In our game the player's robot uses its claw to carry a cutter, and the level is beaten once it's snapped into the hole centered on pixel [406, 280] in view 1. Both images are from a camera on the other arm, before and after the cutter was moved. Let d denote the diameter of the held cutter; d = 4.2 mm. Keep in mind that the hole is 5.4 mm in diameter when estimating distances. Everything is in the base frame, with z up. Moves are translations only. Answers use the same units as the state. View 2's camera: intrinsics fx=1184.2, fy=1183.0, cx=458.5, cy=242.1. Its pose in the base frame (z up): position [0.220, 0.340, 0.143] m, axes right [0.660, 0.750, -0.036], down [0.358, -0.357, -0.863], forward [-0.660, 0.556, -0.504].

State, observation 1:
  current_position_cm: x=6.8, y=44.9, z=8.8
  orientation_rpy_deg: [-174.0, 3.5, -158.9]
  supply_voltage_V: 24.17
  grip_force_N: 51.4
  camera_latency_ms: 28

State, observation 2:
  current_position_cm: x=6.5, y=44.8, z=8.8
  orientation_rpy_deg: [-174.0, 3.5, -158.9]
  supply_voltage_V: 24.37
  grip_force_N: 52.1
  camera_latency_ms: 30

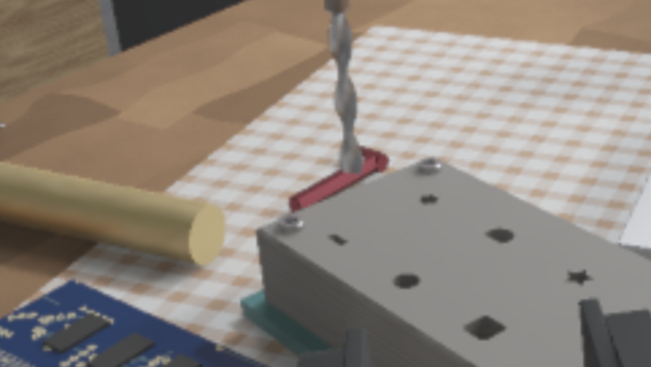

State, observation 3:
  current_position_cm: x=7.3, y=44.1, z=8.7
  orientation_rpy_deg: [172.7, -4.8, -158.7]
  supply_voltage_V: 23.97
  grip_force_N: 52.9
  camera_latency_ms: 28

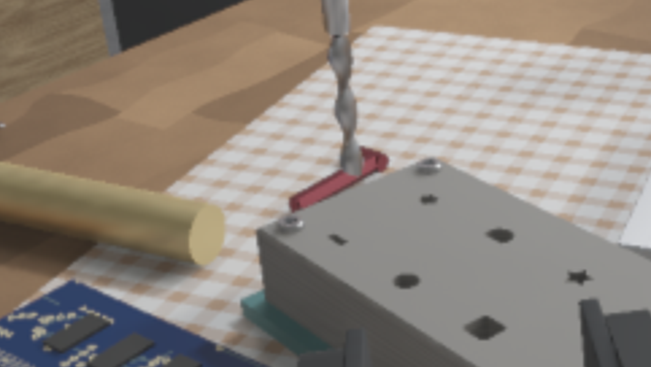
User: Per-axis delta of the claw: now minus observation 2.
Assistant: x=0.8, y=-0.7, z=-0.1
